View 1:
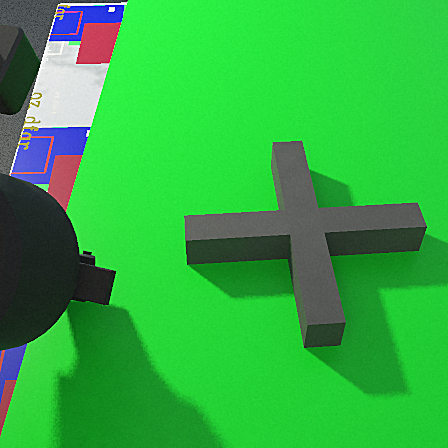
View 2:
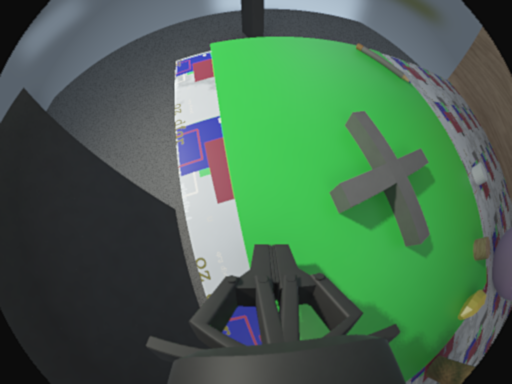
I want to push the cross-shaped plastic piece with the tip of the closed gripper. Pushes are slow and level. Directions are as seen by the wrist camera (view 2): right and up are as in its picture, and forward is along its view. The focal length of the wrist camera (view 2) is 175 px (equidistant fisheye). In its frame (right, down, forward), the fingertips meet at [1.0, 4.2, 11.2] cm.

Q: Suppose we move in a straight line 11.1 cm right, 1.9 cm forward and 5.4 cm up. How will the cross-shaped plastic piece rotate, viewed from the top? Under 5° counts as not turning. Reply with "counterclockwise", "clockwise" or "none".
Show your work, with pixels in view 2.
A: The push goes from [270, 254] to [385, 179].
In view 2, it goes mostly right.
The center of mass is at [390, 174].
The push's line passes through the center of mass.
Pushing right, through the center of mass, slides it with almost no turn.
Answer: none

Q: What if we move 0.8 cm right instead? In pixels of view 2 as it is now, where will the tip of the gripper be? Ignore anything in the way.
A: [282, 253]

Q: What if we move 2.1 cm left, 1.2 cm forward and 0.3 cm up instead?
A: [240, 245]

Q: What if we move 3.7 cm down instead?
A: [269, 298]
